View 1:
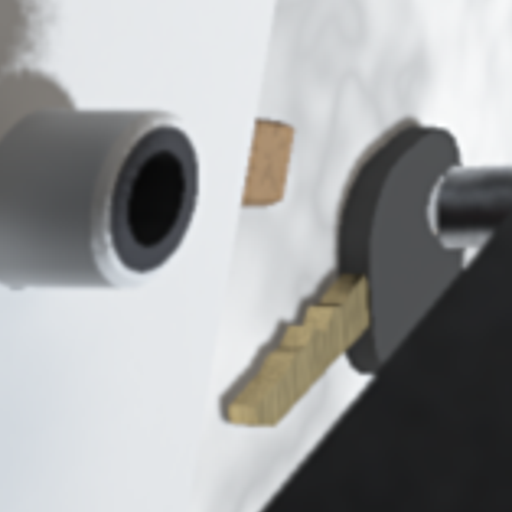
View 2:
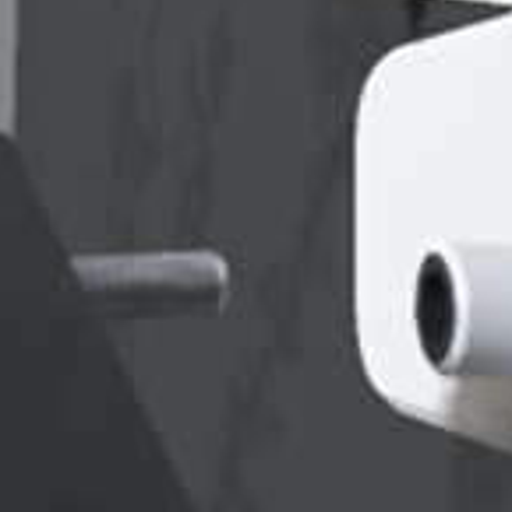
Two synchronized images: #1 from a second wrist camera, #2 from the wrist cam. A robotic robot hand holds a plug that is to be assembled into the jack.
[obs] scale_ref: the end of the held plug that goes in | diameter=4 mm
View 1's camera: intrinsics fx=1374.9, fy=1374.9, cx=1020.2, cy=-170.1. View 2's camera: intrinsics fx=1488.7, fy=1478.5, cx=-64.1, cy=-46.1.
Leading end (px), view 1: (443, 207)
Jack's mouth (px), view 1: (156, 198)
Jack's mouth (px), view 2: (435, 307)
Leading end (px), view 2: (222, 282)
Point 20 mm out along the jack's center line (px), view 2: (126, 293)
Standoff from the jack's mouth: 13.8 mm
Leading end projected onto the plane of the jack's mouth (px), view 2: (436, 292)
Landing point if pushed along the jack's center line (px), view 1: (166, 202)
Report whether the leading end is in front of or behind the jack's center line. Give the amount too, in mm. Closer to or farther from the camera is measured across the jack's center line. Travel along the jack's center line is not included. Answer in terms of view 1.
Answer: 1.0 mm behind
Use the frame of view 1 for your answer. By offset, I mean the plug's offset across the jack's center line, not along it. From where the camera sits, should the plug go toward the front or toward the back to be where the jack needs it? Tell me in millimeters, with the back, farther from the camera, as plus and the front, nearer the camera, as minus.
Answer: -1.0 mm
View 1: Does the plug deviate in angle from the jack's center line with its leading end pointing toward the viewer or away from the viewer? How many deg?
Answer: 5.2° away
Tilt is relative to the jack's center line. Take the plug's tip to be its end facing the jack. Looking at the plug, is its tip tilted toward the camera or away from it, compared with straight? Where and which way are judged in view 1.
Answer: away
